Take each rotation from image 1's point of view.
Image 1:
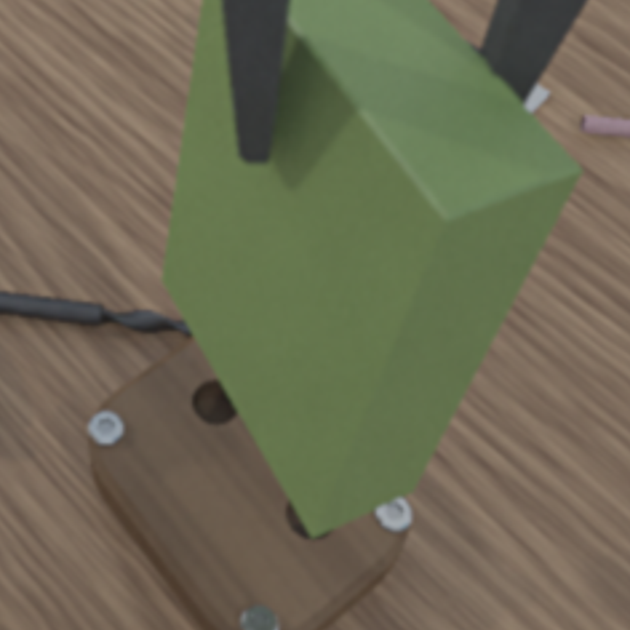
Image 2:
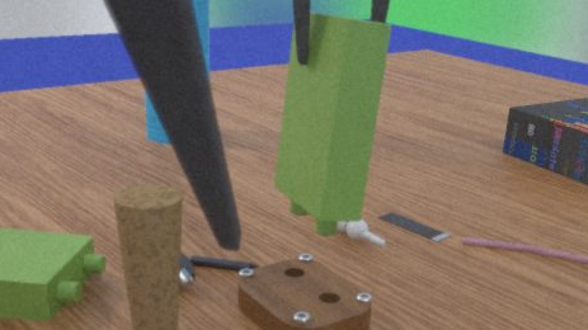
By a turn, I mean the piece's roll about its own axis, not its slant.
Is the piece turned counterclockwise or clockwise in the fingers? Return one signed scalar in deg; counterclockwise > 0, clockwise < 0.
26
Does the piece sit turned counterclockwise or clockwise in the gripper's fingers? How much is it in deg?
Counterclockwise, 26°
